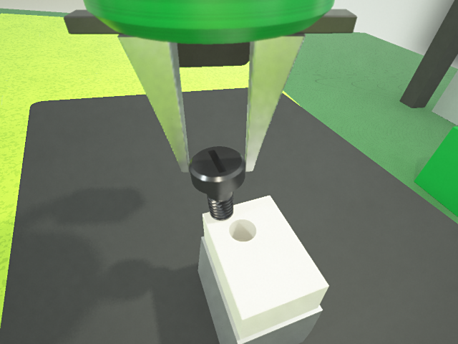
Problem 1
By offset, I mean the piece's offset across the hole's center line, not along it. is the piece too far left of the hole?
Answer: yes

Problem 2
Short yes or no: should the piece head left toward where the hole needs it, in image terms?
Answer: No

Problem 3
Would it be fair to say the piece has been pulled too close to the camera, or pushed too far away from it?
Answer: pushed

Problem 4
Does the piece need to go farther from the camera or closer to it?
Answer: Closer to the camera, by 13.6 mm.

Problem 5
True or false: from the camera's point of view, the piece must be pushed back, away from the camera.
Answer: False

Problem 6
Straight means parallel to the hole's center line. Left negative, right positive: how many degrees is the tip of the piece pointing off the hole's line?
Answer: 3°

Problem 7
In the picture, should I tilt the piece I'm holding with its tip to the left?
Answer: Yes

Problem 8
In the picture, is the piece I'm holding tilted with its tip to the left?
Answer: No
